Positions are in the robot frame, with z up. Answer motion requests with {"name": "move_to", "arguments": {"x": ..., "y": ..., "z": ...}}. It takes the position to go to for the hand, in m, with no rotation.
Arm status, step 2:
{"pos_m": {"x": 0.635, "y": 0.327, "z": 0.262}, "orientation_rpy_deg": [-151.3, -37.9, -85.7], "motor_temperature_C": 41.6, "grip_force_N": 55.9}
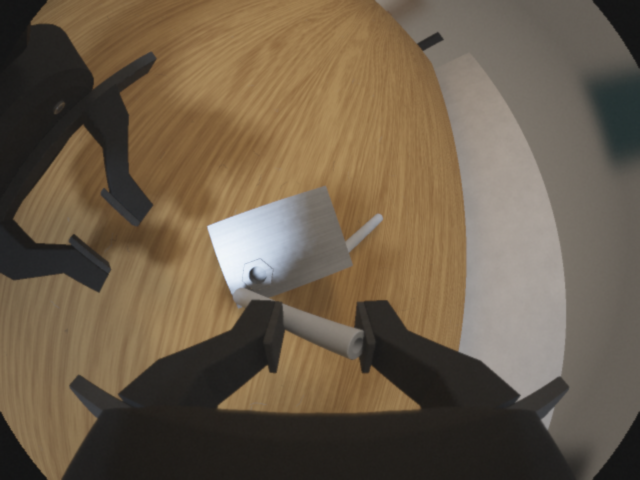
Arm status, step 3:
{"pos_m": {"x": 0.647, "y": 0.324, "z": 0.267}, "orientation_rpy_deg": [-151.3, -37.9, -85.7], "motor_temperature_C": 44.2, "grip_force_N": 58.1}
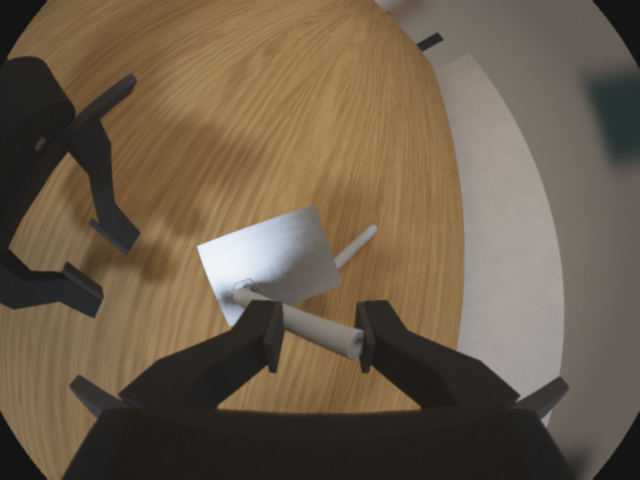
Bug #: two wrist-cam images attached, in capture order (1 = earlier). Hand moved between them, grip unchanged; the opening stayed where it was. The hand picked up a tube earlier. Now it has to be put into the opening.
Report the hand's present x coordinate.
0.647 m
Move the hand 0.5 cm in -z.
{"name": "move_to", "arguments": {"x": 0.647, "y": 0.324, "z": 0.262}}
